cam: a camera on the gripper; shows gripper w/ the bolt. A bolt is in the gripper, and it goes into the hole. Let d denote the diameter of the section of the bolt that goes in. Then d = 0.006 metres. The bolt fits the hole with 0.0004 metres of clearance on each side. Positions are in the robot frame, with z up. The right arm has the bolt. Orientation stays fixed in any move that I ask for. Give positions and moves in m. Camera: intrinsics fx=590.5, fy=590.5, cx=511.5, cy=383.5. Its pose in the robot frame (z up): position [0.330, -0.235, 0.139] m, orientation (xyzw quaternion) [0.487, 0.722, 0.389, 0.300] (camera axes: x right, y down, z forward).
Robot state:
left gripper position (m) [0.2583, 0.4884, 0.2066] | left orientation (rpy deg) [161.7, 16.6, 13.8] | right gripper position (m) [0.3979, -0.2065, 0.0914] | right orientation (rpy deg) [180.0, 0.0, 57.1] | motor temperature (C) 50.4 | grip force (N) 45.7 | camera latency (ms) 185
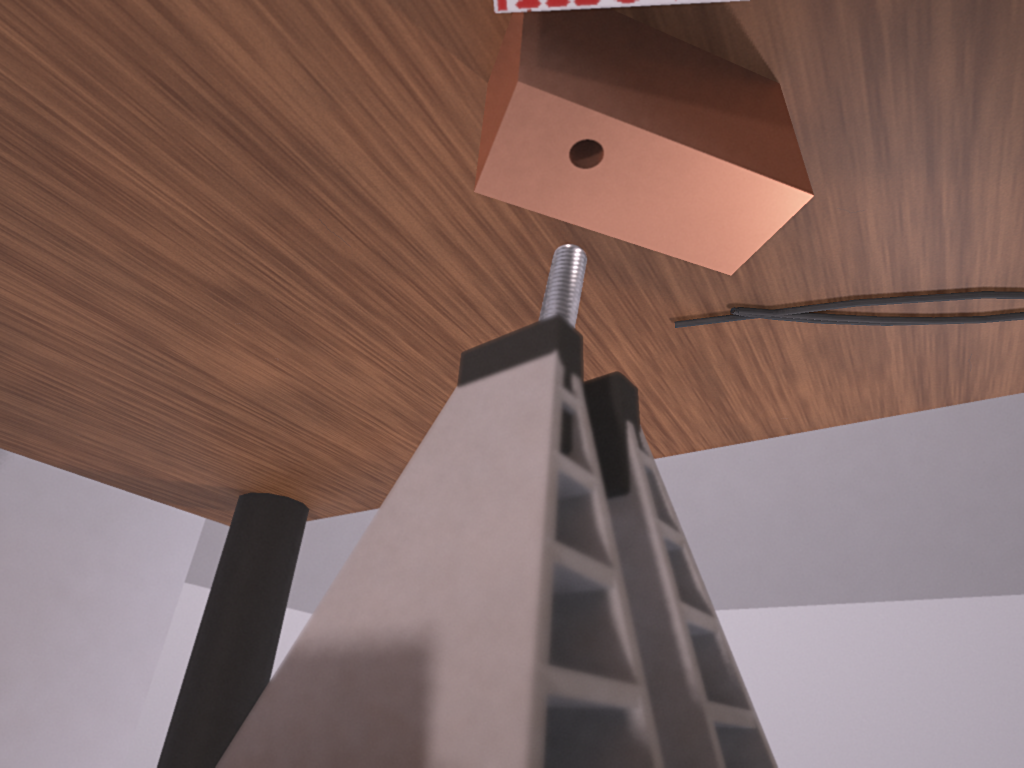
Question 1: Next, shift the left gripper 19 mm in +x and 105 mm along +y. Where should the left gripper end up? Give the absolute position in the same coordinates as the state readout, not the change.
[0.2773, 0.5934, 0.2066]
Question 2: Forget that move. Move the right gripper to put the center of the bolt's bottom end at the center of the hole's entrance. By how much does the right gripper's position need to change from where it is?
[-0.0021, 0.0024, -0.0261]
